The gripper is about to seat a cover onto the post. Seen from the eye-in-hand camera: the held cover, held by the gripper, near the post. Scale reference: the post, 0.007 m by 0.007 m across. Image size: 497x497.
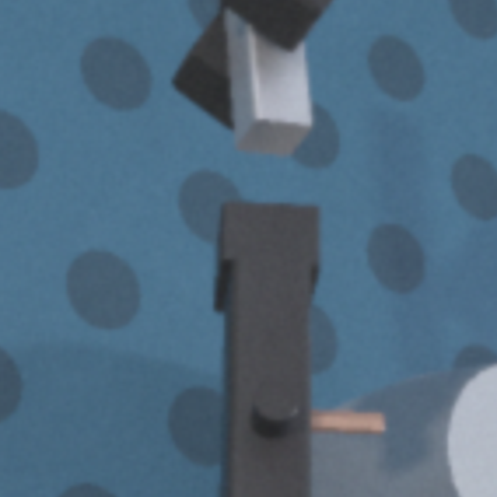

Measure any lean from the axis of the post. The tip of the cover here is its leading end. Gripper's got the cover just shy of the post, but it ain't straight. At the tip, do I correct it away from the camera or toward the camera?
Toward
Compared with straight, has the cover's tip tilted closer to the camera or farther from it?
Farther from the camera.
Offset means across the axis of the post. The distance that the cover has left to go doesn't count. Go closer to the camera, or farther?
Closer.
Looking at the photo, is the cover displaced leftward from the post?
Yes
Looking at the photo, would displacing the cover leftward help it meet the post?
No
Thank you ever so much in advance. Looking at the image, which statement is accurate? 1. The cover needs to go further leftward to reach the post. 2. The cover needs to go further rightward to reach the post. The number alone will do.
2
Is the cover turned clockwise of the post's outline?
No.
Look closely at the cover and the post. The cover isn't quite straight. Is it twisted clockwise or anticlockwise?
anticlockwise
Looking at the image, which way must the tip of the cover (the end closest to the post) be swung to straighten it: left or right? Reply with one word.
left
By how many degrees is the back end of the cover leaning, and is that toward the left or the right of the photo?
4.3°, toward the left.
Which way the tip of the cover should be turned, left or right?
It should be turned to the left.
